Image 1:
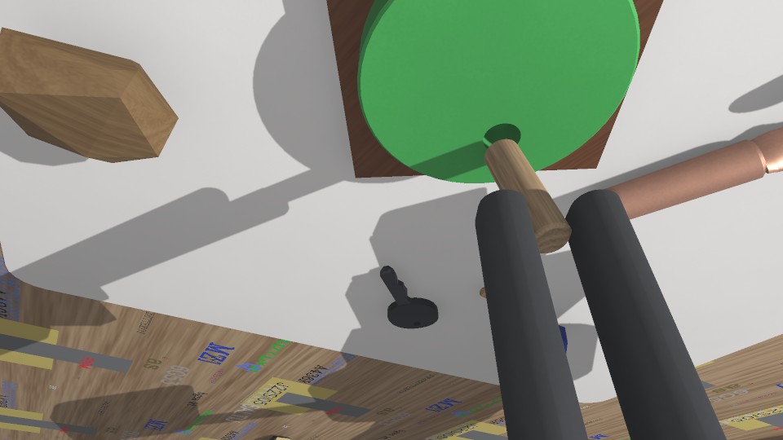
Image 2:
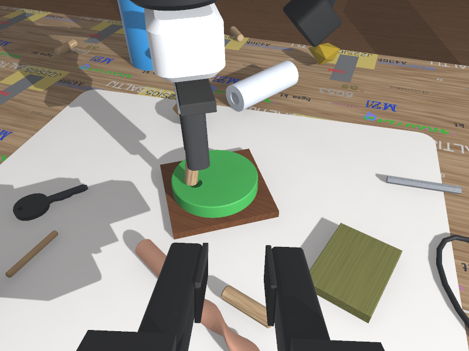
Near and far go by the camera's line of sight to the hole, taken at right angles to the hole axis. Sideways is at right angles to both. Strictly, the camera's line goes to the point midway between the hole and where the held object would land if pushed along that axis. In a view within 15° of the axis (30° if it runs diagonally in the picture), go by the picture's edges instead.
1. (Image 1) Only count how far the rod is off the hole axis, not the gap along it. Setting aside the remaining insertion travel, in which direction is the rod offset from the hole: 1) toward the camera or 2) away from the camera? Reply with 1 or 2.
2
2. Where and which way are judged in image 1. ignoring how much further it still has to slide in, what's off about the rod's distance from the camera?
it's too far
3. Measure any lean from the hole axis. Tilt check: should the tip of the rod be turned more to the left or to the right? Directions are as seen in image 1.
right
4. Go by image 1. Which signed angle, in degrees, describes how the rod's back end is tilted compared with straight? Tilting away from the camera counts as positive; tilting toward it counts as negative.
-3°
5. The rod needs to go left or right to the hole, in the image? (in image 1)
Right
